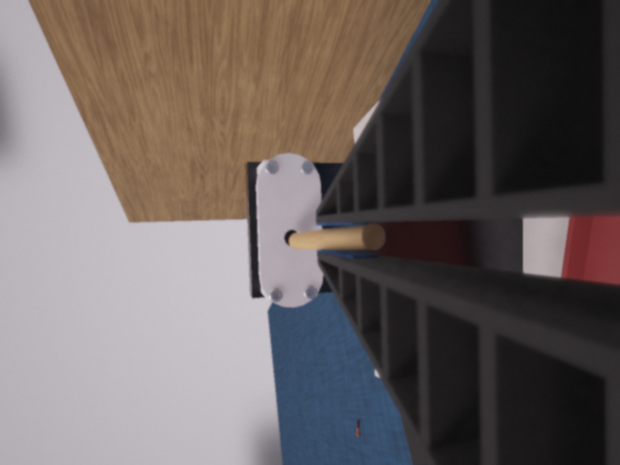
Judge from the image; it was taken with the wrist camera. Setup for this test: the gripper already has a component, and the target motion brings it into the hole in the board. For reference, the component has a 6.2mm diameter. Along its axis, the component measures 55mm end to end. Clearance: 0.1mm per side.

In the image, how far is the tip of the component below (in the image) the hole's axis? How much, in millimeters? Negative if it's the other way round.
1.0
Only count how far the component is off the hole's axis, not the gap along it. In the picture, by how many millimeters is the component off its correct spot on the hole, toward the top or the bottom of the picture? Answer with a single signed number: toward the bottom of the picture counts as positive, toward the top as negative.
+1.0 mm
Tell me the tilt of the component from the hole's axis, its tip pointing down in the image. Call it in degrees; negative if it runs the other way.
4
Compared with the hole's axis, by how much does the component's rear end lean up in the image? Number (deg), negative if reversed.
4
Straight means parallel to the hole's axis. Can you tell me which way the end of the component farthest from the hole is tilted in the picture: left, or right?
Right
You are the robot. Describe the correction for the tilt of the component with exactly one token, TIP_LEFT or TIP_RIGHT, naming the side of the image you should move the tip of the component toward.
TIP_RIGHT
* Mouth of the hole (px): (292, 237)
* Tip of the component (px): (297, 241)
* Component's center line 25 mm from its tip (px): (323, 239)
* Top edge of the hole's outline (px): (292, 229)
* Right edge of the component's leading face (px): (305, 241)
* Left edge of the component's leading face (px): (289, 241)
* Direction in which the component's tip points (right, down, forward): [-0.35, 0.04, 0.94]
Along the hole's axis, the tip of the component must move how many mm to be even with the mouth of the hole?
Can't tell exactly from nearly end-on: probably 0 to 9 mm. A side view would help.
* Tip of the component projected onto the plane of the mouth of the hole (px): (293, 240)
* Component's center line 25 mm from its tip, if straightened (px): (316, 245)
